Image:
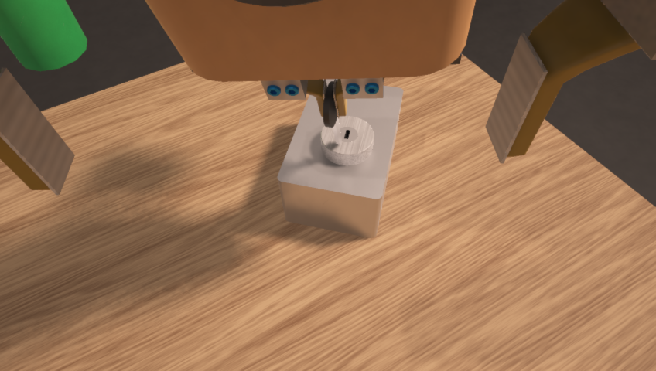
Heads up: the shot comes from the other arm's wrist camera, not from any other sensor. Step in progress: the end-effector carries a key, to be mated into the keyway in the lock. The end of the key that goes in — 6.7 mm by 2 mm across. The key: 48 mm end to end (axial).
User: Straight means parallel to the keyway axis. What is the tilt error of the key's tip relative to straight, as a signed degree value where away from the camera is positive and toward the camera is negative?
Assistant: +12.1°

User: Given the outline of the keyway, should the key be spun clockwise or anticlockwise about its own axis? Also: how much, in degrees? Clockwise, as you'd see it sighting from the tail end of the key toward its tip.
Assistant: Can't tell exactly from this view: probably between 10.0° clockwise and 19.0° anticlockwise. I'd look again from closer, or from another side.

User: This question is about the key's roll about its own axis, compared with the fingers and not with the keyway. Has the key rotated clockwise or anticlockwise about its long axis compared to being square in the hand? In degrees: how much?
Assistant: Can't tell exactly from this view: somewhere between 19.0° clockwise and 10.0° anticlockwise. A closer look or another angle would help.

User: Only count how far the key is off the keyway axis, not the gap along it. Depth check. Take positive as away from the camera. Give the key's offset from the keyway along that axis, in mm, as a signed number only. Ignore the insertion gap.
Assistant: -7

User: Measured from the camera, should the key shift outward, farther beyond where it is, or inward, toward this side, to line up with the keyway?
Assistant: Outward

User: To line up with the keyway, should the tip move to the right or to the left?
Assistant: right

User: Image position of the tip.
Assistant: [339, 141]

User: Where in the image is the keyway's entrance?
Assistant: [347, 134]

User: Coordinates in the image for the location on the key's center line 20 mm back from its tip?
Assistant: [335, 122]

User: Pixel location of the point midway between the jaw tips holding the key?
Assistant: [334, 110]

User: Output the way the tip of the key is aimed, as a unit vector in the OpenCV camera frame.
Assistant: [0.13, 0.41, 0.90]

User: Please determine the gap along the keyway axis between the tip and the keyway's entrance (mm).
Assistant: 2 mm

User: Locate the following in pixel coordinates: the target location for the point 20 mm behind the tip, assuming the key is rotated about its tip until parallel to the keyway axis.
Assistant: [339, 116]

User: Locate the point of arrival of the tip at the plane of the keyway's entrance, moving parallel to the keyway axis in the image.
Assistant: [339, 143]
